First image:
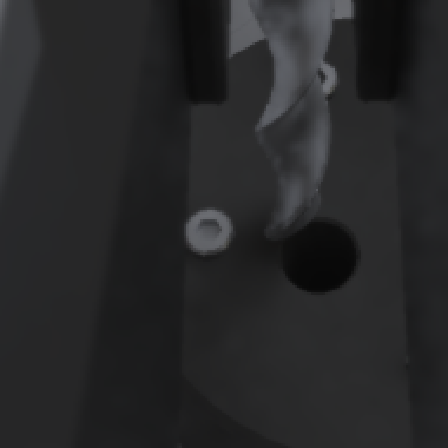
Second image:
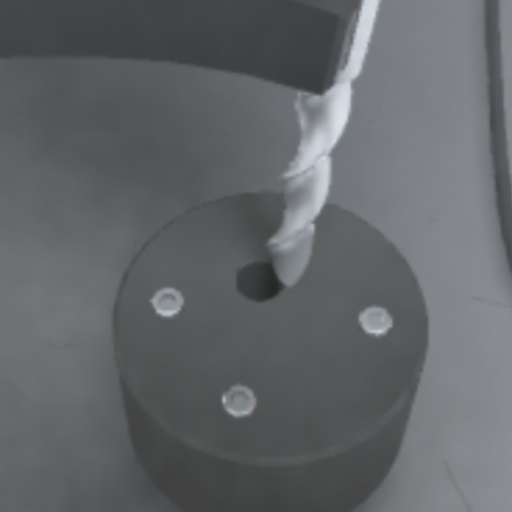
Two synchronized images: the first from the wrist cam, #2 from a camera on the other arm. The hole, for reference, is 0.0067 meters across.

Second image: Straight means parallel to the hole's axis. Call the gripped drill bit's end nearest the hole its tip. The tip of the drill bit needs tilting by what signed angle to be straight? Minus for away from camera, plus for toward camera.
+4°
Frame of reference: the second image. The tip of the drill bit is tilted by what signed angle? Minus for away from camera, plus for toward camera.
-4°
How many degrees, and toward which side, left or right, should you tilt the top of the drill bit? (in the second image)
5 degrees, left
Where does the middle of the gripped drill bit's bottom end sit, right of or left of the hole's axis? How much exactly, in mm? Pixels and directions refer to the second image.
right, 3.4 mm
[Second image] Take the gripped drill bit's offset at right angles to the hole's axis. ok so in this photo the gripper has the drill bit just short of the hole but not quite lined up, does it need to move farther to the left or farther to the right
farther to the left
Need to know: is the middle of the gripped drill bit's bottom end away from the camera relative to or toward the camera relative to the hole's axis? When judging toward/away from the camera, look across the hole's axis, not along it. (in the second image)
away
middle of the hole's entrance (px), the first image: [318, 255]
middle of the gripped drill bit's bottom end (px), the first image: [293, 216]
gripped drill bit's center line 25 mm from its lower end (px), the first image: [291, 30]
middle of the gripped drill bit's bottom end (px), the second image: [284, 267]
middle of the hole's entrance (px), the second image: [259, 279]
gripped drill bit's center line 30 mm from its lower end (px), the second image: [312, 144]
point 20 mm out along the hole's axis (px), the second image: [262, 193]
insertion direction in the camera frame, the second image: [-0.02, 0.58, 0.82]
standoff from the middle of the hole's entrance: 2.0 mm
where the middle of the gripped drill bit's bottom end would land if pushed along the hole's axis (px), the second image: [283, 275]
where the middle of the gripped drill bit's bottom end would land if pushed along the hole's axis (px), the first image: [294, 226]
